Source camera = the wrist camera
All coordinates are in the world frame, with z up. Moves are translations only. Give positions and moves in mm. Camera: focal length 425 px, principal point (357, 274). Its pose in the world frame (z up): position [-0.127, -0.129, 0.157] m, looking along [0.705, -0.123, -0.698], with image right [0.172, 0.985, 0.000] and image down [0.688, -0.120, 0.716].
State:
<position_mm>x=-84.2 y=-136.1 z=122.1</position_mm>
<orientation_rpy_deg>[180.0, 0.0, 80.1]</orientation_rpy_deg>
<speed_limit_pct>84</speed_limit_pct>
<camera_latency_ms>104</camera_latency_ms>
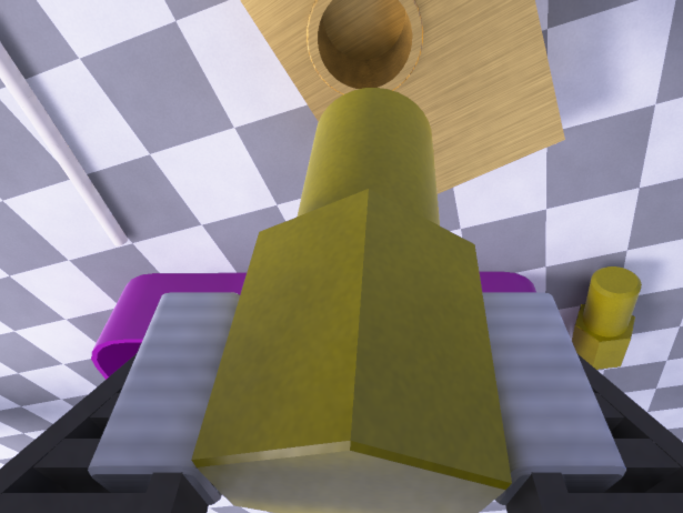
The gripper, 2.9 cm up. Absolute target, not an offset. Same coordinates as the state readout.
x=-84.2 y=-136.1 z=151.1

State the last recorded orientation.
[180.0, 0.0, 80.1]

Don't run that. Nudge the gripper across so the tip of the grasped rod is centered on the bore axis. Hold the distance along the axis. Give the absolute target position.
x=-85.0 y=-137.0 z=122.1
